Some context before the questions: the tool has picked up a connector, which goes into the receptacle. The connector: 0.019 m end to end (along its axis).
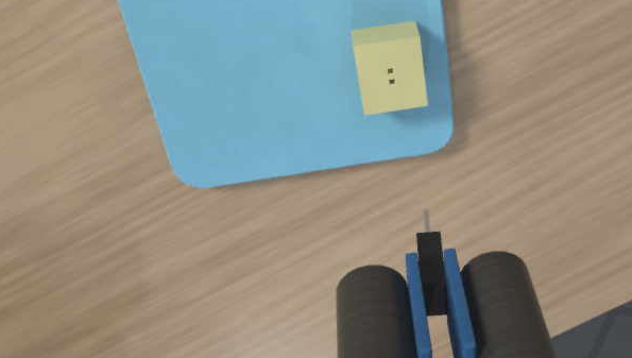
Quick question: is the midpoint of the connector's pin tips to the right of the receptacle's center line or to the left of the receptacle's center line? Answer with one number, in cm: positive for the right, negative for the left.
0.1
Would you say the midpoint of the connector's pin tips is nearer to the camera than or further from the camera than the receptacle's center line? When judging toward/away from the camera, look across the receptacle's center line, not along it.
nearer
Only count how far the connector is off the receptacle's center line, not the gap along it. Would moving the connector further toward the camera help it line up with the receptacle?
No
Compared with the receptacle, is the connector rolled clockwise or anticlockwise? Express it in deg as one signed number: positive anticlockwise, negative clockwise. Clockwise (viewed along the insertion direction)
-3
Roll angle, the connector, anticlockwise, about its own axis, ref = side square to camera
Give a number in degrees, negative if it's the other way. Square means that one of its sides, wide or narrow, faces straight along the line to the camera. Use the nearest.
-1
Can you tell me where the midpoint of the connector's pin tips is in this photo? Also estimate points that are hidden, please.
[426, 218]
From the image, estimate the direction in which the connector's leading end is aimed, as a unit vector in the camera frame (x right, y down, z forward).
[-0.08, -0.54, 0.84]
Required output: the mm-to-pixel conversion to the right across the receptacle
4.7
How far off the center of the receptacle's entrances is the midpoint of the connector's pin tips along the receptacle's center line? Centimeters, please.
5.6 cm
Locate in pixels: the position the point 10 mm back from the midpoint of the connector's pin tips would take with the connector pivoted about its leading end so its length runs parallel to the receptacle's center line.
[435, 257]
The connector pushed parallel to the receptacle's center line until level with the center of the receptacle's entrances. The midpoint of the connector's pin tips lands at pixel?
[392, 63]
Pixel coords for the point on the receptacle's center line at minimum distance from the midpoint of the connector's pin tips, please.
[425, 233]
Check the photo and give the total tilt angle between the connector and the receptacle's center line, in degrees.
4°
